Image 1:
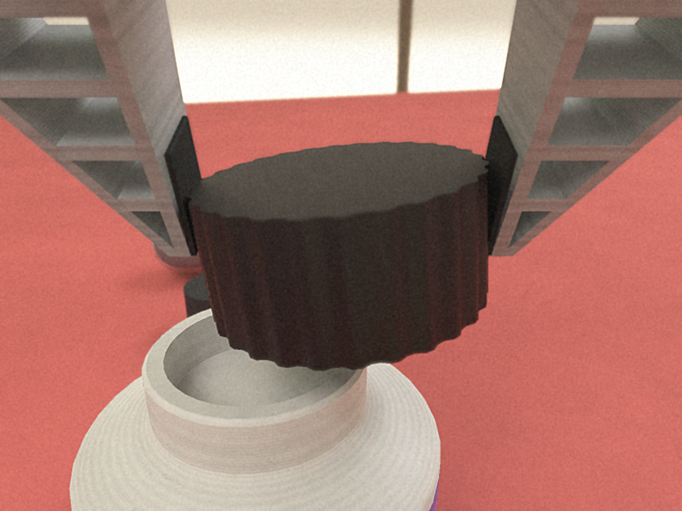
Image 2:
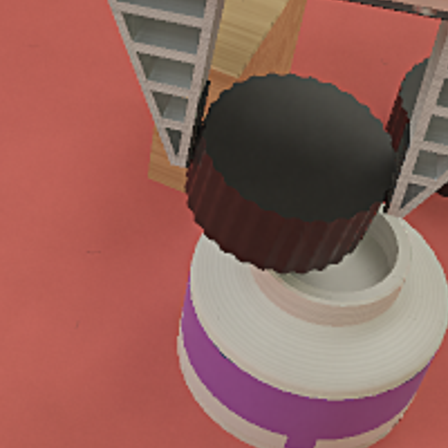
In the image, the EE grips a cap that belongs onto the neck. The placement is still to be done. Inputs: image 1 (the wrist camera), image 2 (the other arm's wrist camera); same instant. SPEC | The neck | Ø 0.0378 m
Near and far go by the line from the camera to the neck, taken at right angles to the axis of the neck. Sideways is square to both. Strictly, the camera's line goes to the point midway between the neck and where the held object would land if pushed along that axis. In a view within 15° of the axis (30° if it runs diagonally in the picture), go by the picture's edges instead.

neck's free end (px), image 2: [333, 240]
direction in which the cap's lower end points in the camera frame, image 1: [0.10, 0.92, 0.38]
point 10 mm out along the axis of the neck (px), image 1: [253, 295]
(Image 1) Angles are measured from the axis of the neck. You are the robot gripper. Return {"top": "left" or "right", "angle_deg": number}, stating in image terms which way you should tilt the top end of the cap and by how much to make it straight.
{"top": "right", "angle_deg": 5.9}
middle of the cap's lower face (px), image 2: [275, 198]
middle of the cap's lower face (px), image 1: [349, 291]
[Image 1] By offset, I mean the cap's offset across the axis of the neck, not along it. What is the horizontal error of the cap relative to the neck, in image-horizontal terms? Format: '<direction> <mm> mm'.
right 15.7 mm
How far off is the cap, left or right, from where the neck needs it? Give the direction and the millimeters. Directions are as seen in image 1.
15.7 mm right
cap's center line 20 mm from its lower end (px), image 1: [336, 172]
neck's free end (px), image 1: [257, 347]
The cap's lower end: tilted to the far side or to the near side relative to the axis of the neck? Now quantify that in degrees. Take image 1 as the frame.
near side, 0.6°
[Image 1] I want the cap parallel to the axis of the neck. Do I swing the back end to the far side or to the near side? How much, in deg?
near side, 0.6°
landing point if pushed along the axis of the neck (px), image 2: [268, 225]
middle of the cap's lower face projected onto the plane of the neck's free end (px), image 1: [348, 346]
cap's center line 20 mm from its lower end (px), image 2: [299, 144]
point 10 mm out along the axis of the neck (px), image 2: [341, 215]
